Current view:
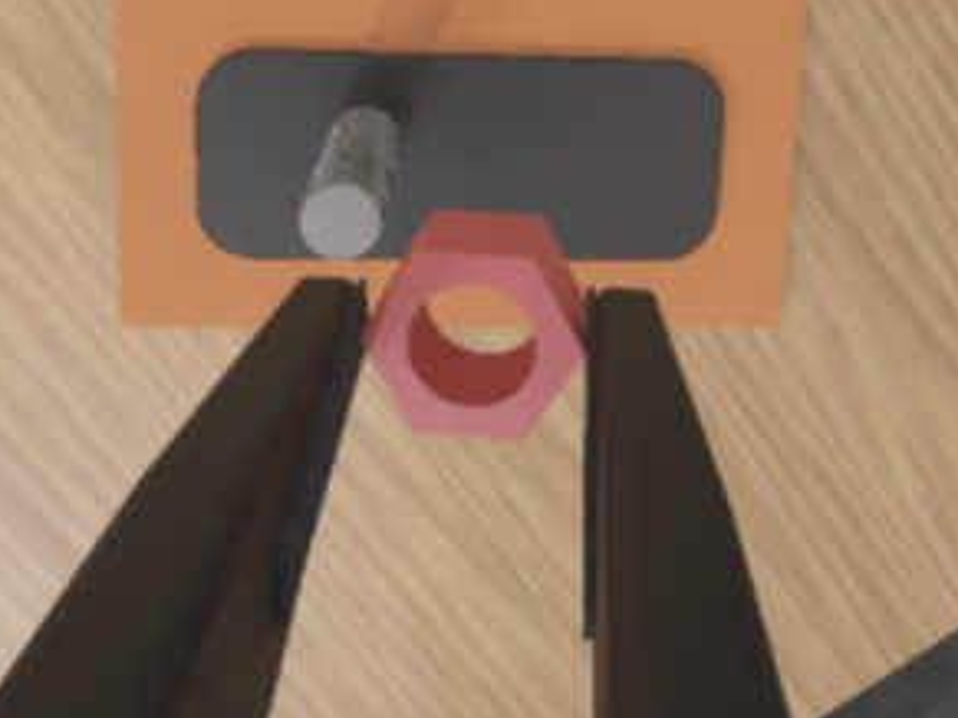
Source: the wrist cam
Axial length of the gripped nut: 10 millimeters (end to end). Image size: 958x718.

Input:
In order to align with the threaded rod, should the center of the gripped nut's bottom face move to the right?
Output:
No
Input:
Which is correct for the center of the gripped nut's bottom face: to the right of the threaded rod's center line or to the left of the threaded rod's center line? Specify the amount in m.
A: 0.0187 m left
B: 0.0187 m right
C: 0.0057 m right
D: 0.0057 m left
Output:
B
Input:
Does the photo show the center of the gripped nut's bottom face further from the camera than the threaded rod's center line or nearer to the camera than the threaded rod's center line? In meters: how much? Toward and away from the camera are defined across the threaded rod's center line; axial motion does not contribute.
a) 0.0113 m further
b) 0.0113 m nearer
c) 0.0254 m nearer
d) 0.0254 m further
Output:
b
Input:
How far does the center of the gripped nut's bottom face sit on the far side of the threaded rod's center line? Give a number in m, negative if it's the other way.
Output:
-0.0113
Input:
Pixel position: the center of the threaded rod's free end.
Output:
(340, 222)
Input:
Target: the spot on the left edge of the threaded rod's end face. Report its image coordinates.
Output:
(300, 218)
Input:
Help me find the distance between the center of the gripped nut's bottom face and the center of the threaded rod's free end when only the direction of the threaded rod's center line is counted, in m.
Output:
0.0418 m
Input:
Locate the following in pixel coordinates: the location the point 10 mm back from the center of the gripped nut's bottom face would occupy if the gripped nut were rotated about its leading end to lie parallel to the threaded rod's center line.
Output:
(488, 344)
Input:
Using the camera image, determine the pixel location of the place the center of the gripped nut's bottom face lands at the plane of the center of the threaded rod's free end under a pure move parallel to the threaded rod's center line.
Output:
(481, 162)
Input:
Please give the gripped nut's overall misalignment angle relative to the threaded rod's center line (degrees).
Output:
9°
